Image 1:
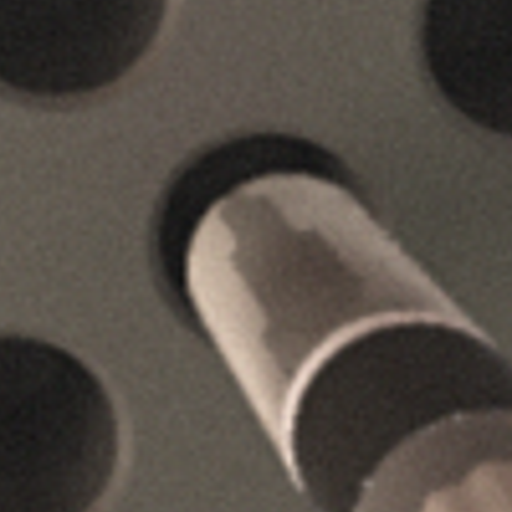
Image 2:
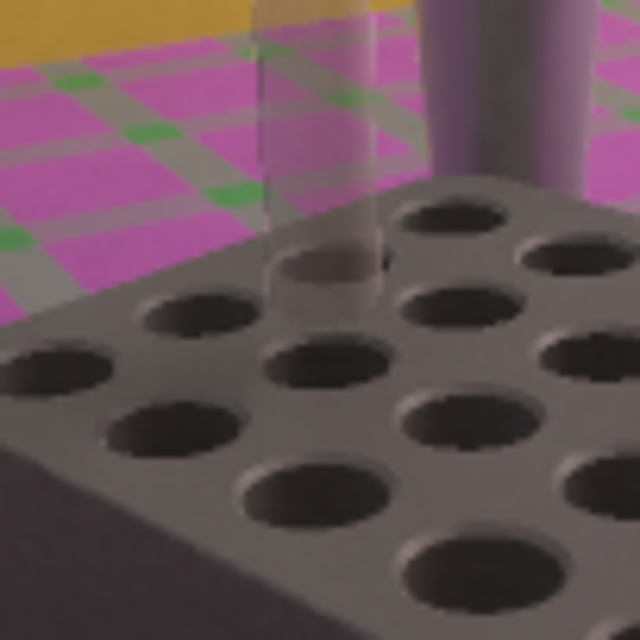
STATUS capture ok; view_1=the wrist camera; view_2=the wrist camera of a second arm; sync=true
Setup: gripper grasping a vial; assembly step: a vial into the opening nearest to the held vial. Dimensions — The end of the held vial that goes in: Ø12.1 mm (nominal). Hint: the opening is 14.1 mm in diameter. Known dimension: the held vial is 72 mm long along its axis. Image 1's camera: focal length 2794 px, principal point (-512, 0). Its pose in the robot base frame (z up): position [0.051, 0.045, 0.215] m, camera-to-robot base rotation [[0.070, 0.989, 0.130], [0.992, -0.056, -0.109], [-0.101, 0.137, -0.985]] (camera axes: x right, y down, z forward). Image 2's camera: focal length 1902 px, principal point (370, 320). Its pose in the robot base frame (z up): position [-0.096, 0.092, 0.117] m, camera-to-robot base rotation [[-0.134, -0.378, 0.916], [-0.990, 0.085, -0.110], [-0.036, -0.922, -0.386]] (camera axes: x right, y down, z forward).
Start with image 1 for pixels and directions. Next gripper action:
It's lined up and straight, so guide it straight in.
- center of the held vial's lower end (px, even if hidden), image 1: (284, 266)
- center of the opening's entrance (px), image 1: (270, 241)
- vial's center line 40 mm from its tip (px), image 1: (426, 455)
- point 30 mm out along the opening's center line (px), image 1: (367, 364)
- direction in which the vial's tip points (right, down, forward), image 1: [0.11, -0.14, 0.98]
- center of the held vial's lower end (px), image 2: (324, 306)
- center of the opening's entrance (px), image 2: (325, 359)
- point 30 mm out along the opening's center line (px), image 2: (312, 94)
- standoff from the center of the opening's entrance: 6.2 mm
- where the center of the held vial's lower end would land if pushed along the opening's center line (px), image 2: (327, 358)
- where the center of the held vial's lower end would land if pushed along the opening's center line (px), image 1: (267, 244)
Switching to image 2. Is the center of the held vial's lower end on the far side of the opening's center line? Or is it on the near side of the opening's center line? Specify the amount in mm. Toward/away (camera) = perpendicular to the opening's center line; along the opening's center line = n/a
far side, 0.2 mm
